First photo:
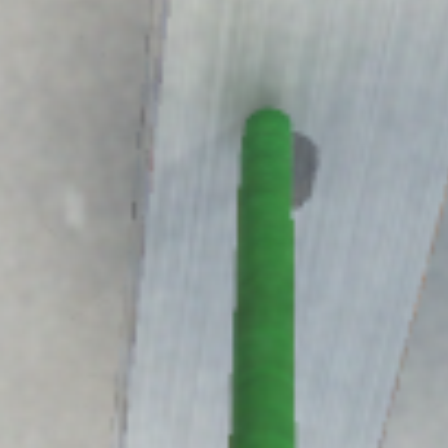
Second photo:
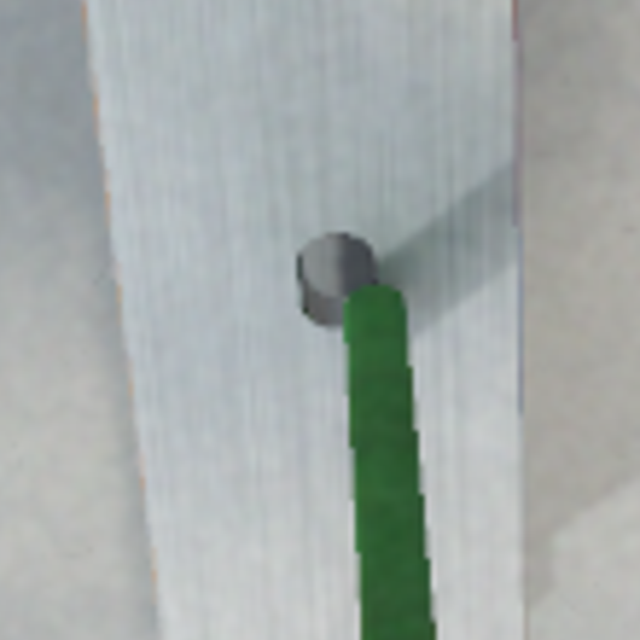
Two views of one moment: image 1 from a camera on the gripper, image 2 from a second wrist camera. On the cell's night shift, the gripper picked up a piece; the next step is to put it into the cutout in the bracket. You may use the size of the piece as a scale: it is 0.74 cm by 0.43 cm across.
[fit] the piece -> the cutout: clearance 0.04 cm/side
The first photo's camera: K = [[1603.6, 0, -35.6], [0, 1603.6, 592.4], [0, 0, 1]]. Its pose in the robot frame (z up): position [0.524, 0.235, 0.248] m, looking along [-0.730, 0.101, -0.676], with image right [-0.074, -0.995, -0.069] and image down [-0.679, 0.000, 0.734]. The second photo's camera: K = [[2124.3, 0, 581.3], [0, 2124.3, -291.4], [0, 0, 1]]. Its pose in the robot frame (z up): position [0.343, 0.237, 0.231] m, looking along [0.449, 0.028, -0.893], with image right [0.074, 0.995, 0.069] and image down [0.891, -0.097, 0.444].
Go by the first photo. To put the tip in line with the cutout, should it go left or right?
Right
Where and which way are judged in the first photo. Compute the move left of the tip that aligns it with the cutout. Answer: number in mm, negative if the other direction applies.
-2
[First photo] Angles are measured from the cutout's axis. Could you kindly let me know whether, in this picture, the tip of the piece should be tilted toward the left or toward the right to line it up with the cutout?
The tip should be tilted toward the left.
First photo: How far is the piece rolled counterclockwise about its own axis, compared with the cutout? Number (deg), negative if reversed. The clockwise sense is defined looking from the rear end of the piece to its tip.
0
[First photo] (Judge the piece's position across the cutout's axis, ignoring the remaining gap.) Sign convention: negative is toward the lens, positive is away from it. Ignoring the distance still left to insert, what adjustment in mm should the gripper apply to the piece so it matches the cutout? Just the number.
4
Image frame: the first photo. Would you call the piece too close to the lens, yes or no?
Yes
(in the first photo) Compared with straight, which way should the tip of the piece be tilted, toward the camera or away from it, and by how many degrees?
Toward the camera, 3°
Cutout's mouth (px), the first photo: [286, 173]
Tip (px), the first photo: [265, 143]
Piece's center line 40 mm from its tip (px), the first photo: [261, 421]
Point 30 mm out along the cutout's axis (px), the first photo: [311, 386]
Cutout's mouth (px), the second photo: [338, 282]
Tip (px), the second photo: [375, 320]
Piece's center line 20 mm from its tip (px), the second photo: [392, 562]
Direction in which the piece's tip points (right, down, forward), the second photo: [-0.14, -0.48, 0.87]
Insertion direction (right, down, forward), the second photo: [-0.07, -0.44, 0.89]
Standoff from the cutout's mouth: 0 mm
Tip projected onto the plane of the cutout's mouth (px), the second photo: [375, 316]
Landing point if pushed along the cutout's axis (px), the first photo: [265, 141]
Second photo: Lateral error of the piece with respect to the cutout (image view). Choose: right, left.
Right
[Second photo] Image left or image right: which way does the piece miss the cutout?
Image right
